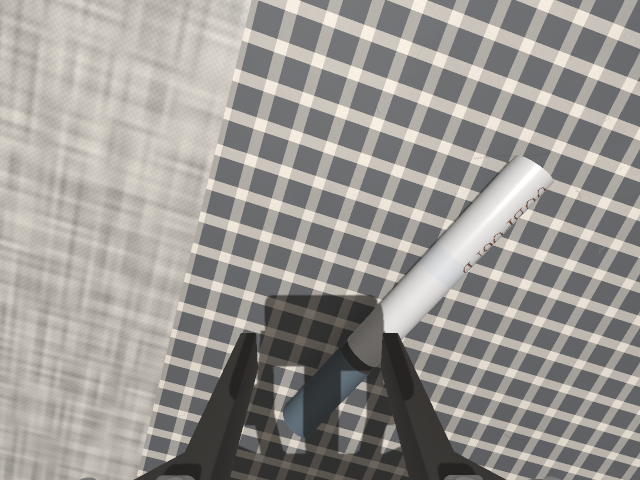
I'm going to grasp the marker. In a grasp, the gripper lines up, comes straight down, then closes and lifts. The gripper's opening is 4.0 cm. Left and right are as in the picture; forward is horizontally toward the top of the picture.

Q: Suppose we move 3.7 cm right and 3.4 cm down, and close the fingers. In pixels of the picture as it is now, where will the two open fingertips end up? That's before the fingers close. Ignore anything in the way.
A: [359, 304] and [457, 304]

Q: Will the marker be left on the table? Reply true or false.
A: false

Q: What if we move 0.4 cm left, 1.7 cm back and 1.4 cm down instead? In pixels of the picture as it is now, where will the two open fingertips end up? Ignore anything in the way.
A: [254, 369] and [362, 369]
